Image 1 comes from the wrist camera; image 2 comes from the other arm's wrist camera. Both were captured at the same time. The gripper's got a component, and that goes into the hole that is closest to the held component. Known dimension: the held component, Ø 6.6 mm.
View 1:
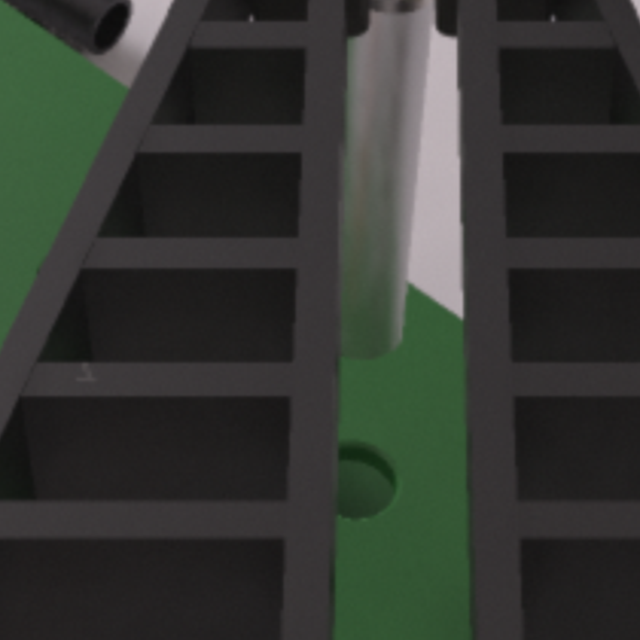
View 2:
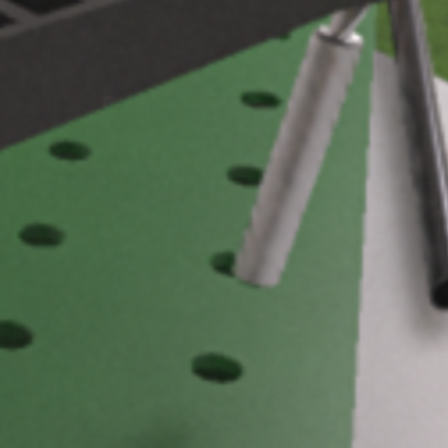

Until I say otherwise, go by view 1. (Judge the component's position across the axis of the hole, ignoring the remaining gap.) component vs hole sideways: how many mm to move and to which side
1.2 mm, right

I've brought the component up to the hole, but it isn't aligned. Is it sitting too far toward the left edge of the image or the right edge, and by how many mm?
The left edge, 1.2 mm

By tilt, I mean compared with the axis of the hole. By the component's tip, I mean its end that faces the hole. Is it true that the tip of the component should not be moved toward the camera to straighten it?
Yes

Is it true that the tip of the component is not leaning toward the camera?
No

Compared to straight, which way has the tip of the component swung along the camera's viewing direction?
Toward the camera

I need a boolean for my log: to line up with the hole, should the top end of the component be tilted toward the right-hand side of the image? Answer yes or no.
yes

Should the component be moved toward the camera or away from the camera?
toward the camera

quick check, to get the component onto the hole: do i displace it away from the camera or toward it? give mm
toward the camera, 3.6 mm

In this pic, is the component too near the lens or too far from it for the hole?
Too far
